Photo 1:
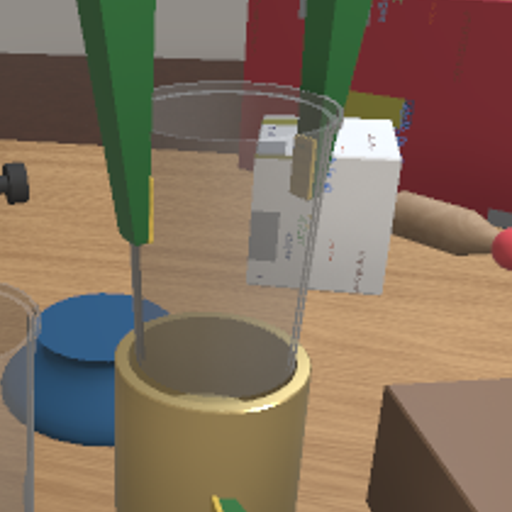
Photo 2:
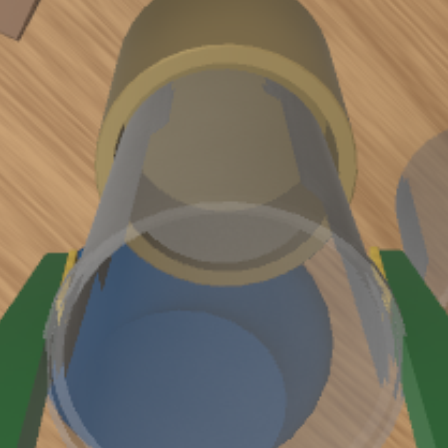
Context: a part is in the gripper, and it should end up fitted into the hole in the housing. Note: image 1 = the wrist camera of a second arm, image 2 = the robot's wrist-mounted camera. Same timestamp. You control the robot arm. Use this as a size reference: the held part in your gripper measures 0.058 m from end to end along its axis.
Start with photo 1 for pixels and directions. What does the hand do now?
It's lined up and straight, so guide it straight in.
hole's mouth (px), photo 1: [211, 356]
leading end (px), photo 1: [214, 354]
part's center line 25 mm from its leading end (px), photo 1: [219, 257]
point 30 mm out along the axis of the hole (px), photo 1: [217, 239]
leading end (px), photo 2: [223, 169]
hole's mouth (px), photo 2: [226, 169]
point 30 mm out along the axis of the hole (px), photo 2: [227, 255]
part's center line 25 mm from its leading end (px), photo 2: [223, 239]
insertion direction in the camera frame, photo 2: [0.00, -0.26, 0.97]
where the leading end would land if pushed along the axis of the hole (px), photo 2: [223, 167]
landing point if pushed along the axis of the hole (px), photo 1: [214, 356]
